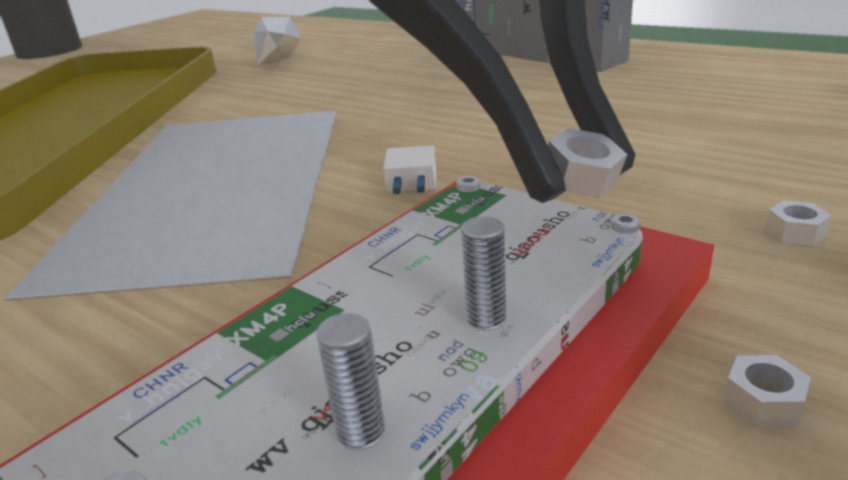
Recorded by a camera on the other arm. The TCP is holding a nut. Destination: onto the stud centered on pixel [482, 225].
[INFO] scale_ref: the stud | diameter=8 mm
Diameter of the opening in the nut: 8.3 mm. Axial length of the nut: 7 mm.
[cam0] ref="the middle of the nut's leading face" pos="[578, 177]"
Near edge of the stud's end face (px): [481, 236]
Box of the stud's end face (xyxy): [461, 215, 504, 236]
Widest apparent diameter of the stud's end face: 43 px
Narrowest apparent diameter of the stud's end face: 20 px
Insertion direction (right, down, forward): [0.08, 0.87, 0.49]
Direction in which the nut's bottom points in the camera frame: [-0.11, 0.78, 0.62]
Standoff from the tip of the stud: 1.7 mm
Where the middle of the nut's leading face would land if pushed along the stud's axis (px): [578, 185]
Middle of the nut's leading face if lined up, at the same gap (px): [482, 217]
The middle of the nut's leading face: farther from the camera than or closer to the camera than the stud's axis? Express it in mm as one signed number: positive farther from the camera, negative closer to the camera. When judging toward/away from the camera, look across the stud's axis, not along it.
16.7
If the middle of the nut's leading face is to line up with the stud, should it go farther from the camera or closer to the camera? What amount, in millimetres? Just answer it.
16.7 mm closer
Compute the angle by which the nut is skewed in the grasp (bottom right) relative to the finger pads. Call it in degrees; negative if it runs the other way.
-5.0
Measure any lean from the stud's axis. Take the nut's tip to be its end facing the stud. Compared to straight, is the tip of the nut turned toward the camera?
No
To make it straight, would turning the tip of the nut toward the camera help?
Yes
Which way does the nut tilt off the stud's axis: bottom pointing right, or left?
Left
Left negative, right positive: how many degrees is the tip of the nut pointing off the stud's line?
-12.2°
